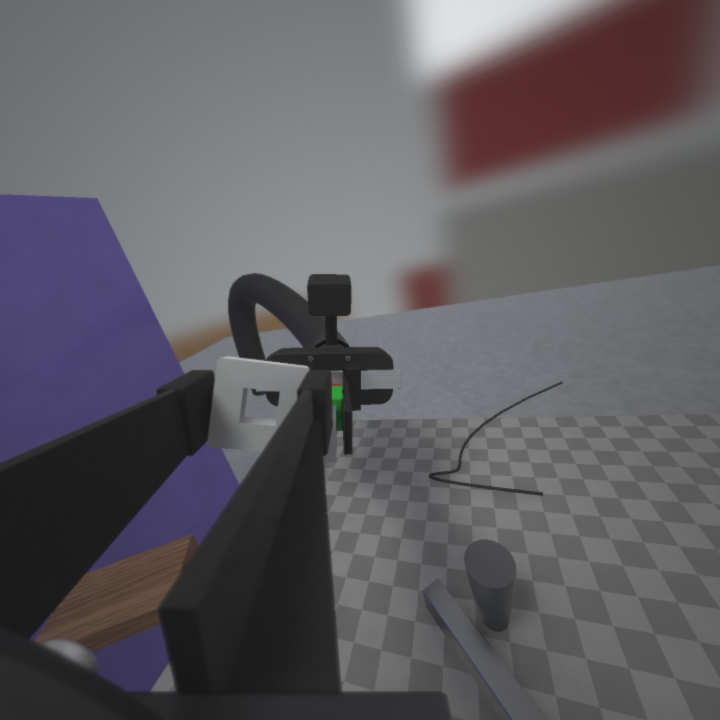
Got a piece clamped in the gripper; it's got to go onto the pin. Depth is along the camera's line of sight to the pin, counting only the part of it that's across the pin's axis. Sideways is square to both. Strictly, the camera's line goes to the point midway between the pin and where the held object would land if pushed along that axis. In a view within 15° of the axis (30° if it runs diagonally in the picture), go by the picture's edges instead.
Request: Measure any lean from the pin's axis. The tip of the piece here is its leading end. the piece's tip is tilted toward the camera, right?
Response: no

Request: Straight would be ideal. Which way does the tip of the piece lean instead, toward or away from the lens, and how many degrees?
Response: Away from the lens, 7°

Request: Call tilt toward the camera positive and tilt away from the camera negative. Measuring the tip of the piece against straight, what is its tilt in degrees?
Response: -7°

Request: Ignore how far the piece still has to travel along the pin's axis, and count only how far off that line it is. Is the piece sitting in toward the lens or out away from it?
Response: in

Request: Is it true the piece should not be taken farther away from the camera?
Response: No

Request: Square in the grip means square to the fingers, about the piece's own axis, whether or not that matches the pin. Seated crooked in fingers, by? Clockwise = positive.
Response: +8°

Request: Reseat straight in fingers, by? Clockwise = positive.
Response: -8°

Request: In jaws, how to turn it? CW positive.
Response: -8°

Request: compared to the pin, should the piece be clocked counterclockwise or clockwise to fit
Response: counterclockwise

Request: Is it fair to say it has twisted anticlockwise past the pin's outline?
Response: No

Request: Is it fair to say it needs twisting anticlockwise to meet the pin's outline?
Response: Yes

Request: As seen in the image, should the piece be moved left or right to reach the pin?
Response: Right

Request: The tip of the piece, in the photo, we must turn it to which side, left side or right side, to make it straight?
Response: right

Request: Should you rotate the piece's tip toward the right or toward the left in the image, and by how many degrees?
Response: Toward the right, 3°

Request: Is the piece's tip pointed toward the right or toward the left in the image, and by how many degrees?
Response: Toward the left, 3°
